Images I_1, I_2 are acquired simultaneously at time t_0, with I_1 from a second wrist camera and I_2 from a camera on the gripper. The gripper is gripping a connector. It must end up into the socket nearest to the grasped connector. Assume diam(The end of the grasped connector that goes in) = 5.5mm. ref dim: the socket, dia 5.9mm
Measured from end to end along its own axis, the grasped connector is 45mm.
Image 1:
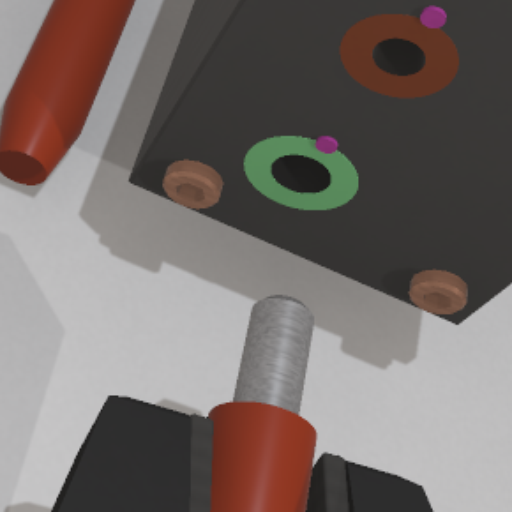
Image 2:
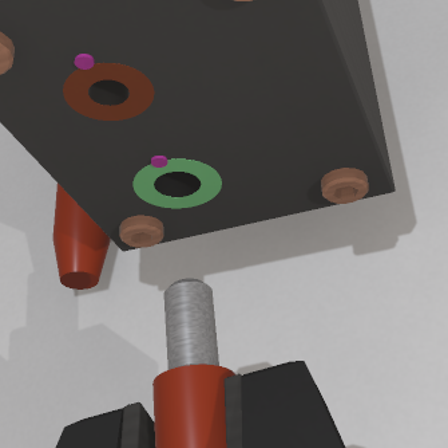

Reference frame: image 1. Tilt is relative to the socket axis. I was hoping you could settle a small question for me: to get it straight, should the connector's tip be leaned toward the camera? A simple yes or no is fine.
No
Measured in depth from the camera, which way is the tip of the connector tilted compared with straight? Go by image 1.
Toward the camera
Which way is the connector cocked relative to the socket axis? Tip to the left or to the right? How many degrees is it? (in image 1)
left, 2°
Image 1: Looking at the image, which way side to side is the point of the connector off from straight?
Left
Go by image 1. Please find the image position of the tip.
(284, 306)
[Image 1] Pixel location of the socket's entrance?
(300, 174)
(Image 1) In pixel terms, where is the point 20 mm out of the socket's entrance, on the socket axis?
(255, 361)
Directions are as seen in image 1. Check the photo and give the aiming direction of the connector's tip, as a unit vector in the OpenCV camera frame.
[0.18, -0.74, 0.64]
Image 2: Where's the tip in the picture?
(187, 286)
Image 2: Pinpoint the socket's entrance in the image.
(177, 184)
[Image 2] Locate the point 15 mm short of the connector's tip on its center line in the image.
(197, 419)
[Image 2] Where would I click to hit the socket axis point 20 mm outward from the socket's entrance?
(179, 336)
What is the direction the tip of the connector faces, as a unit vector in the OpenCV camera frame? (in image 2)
[-0.07, -0.78, 0.62]
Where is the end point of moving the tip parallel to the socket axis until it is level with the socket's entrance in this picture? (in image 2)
(185, 180)
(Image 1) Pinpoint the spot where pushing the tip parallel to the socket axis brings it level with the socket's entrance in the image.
(314, 177)
